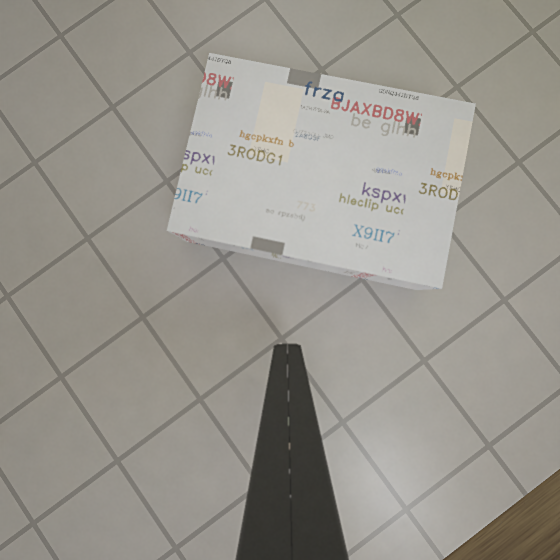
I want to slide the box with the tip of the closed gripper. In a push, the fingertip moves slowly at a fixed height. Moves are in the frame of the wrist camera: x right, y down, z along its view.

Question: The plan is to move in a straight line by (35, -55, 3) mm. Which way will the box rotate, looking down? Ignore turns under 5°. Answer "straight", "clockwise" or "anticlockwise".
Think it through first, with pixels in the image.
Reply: The push goes from (287, 351) to (374, 210).
In the image, it goes mostly up.
The center of mass is at (318, 178). Projected to the push's height, it's at (319, 174).
The push's line passes right of the center of mass.
Pushing up, right of the center of mass, turns it counterclockwise.
Answer: anticlockwise

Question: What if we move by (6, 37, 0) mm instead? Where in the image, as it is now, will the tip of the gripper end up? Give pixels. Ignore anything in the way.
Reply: (301, 447)

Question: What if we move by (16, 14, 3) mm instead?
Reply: (328, 385)

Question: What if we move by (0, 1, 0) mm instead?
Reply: (287, 353)
